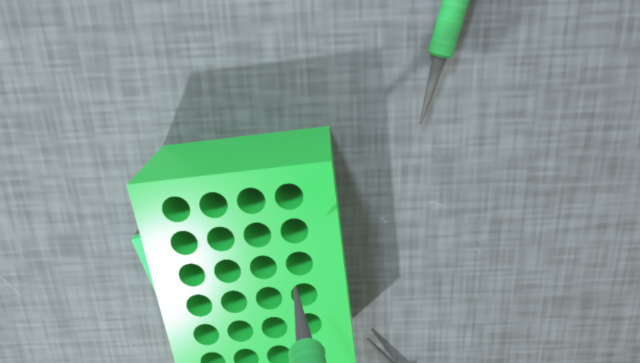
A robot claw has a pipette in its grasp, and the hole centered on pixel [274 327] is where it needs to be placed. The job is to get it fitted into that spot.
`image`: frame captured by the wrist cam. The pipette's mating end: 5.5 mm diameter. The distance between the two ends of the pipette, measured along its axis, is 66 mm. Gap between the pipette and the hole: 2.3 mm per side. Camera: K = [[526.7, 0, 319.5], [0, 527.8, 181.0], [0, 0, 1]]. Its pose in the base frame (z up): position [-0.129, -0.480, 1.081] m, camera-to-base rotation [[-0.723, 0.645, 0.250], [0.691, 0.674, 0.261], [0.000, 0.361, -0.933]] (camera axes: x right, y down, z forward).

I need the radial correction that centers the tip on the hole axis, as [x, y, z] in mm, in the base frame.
[29.5, 16.9, 0.0]
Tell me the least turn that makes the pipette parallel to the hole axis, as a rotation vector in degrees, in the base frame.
[9, 3, 0]
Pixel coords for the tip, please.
[295, 288]
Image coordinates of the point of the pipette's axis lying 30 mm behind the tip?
[306, 354]
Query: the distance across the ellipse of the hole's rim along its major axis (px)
26 px
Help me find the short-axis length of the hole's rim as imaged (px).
22 px
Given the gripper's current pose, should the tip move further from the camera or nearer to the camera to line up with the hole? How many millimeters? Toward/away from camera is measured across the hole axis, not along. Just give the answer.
Further, 33.5 mm
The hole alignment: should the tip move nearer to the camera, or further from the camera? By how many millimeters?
Further, 33.5 mm
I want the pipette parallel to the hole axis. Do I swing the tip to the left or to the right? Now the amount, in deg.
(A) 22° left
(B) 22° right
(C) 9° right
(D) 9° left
C
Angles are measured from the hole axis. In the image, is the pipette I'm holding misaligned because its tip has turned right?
No
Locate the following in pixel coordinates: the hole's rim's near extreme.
[275, 316]
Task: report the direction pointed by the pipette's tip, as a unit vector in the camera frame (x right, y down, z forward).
[-0.15, -0.42, 0.89]
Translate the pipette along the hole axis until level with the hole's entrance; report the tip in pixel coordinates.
[297, 252]
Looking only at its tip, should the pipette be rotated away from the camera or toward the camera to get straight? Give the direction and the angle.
Away from the camera, 3°
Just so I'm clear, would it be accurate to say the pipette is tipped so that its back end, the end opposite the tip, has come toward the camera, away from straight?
No
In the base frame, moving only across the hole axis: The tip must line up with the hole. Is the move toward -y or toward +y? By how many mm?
+y, 16.9 mm
